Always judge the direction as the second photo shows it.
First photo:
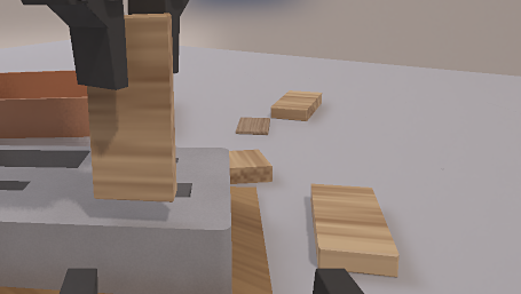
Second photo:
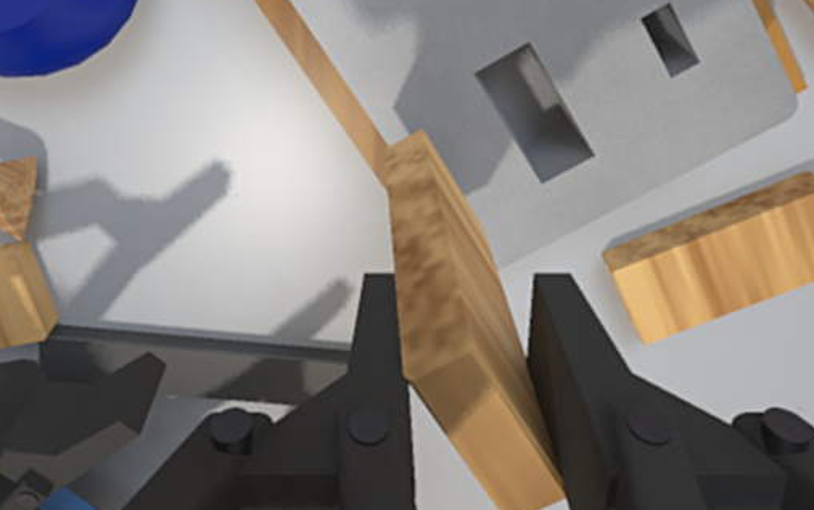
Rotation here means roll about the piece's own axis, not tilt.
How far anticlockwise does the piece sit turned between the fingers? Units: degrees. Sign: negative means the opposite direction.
30
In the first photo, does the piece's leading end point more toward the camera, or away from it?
Away
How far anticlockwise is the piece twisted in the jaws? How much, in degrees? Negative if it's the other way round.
30
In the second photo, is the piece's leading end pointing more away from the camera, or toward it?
Away
